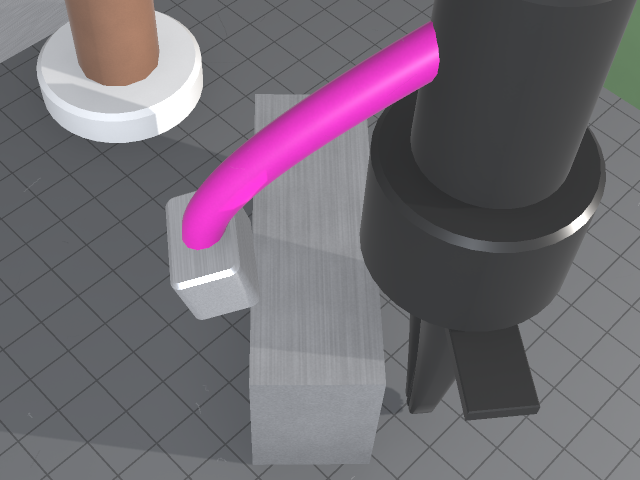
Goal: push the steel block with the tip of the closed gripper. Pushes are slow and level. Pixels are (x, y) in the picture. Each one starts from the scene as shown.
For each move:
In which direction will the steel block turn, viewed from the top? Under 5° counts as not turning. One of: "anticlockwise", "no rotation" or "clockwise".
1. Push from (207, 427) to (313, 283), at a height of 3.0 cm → anticlockwise
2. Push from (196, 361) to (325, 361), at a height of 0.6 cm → anticlockwise
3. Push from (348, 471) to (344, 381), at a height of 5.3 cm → no rotation
